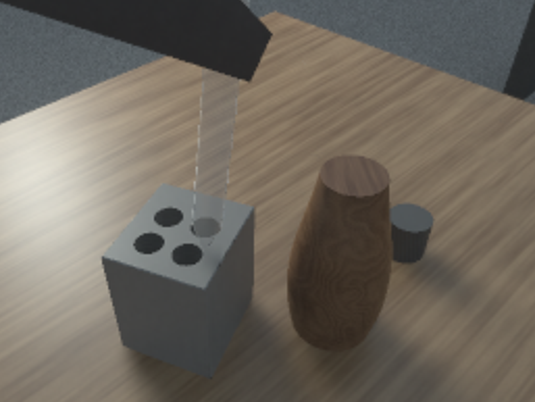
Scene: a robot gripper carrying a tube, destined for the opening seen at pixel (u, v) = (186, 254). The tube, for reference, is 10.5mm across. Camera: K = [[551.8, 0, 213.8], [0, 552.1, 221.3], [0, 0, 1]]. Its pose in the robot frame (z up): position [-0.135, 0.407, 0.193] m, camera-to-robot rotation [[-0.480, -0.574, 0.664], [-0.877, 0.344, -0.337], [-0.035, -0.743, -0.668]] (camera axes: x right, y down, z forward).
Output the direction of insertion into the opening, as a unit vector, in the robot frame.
[0.00, 0.00, -1.00]
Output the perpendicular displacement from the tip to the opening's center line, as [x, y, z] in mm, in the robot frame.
[0.7, 7.1, 0.0]
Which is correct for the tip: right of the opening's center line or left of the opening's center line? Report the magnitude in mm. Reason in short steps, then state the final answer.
Tip at (205, 245), opening at (186, 254)
Gap along the axis ≈ 1.8 mm
Pushed straight in, it lands at (205, 248)
Its miss has a component of 18.9 px right
Scale that way ≈ 2.8 px/mm
Offset = 18.9 / 2.8 = 6.8 mm
So: right, 6.8 mm
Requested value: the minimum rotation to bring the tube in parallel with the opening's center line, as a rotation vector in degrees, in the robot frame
[-7, 1, 0]
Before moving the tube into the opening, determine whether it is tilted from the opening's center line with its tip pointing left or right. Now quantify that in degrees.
left, 7°
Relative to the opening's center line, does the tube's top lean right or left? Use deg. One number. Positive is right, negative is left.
7
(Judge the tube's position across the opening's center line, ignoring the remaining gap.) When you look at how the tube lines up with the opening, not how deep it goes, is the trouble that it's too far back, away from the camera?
Yes
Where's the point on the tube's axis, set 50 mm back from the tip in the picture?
(217, 121)
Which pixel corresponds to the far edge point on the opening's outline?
(186, 243)
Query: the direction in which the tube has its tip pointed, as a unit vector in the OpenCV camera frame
[-0.08, 0.77, 0.64]
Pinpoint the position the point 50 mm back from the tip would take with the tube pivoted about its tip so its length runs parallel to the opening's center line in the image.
(197, 124)
